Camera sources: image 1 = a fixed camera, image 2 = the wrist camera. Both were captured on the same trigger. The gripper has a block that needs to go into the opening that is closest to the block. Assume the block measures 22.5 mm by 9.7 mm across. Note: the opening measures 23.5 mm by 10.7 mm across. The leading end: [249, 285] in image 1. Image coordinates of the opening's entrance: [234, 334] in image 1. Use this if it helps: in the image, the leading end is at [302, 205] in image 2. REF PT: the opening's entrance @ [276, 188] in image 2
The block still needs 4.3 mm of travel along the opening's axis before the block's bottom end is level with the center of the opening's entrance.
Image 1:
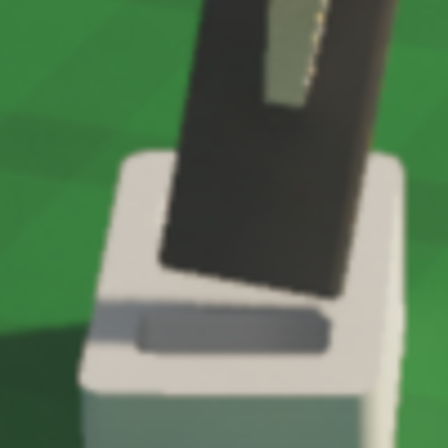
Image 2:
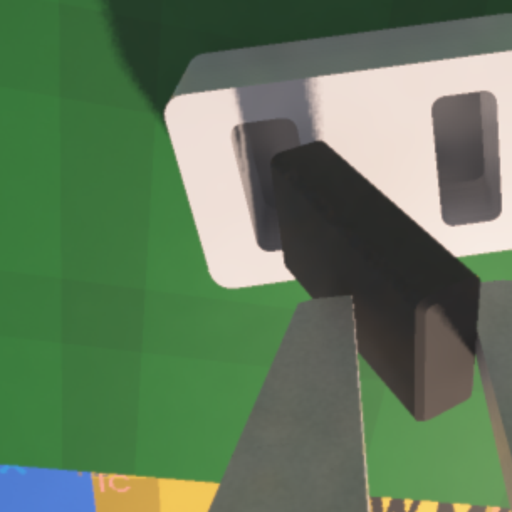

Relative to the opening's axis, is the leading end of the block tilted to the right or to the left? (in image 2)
left
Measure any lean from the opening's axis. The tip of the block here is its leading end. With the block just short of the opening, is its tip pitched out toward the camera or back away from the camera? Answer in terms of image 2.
Out toward the camera
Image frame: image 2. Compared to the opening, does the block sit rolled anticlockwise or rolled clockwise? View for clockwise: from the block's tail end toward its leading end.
clockwise
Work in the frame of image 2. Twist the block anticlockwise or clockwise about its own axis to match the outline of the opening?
anticlockwise
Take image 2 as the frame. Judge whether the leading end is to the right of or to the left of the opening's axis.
right
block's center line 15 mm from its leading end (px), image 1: [271, 161]
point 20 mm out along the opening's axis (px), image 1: [228, 184]
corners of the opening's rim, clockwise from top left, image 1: [140, 311], [334, 313], [329, 356], [132, 354]
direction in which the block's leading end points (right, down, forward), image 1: [-0.18, 0.98, 0.13]
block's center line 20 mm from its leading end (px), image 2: [366, 270]
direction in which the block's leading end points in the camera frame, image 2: [-0.56, -0.54, 0.64]
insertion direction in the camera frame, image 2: [-0.10, -0.52, 0.85]
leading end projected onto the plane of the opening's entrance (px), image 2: [303, 193]
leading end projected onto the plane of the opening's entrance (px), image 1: [250, 317]
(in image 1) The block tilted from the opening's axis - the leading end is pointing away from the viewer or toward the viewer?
toward
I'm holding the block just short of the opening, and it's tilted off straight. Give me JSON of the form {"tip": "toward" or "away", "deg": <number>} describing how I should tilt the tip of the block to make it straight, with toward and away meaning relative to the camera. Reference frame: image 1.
{"tip": "away", "deg": 27}
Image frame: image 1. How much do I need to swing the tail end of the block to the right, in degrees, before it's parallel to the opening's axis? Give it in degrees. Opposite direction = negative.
-12
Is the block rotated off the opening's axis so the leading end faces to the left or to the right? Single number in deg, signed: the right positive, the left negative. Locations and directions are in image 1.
-12
